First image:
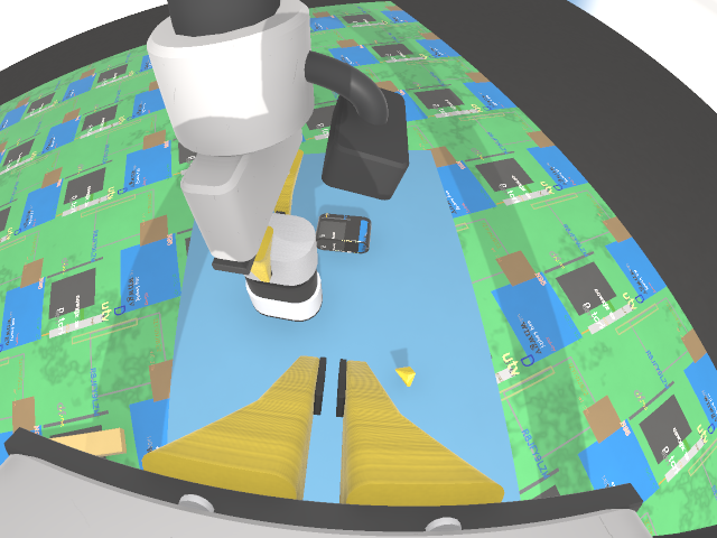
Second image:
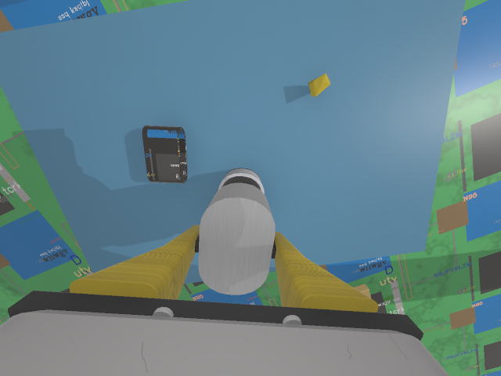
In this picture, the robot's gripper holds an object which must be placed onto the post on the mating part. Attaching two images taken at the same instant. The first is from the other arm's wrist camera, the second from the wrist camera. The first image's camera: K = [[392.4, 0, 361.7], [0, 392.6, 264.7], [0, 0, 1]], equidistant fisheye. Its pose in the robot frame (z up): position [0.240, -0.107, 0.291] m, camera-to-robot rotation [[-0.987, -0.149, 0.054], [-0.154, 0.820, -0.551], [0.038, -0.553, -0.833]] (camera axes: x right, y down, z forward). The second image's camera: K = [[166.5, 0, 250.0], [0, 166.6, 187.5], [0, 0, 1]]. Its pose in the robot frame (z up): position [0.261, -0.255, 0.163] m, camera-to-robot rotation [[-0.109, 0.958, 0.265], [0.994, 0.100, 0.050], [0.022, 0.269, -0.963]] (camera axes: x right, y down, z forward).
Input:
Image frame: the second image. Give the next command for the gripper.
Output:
It's lined up and straight, so slide it straight on.

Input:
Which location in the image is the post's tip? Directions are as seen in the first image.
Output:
(279, 268)

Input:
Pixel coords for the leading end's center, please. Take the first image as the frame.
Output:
(277, 260)

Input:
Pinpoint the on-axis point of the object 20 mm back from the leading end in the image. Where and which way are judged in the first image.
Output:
(273, 244)

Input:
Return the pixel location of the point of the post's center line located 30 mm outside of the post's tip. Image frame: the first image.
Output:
(273, 244)

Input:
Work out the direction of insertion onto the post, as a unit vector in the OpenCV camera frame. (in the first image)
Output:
[-0.04, 0.55, 0.83]

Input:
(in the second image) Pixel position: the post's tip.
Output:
(238, 216)

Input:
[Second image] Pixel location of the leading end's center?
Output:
(238, 223)

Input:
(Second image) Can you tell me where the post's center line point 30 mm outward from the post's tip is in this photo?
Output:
(236, 238)

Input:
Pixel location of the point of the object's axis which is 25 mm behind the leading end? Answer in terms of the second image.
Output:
(236, 245)

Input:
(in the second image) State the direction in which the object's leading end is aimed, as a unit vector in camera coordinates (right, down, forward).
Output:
[-0.02, -0.27, 0.96]

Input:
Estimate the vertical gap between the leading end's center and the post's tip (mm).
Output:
11.4 mm

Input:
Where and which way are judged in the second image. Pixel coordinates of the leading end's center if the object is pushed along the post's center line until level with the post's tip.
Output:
(239, 216)

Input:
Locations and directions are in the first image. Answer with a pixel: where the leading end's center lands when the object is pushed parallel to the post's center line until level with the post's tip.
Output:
(279, 269)

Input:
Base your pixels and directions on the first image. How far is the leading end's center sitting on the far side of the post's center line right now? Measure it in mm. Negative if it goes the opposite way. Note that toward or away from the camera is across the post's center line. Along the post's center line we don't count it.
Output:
-0.3
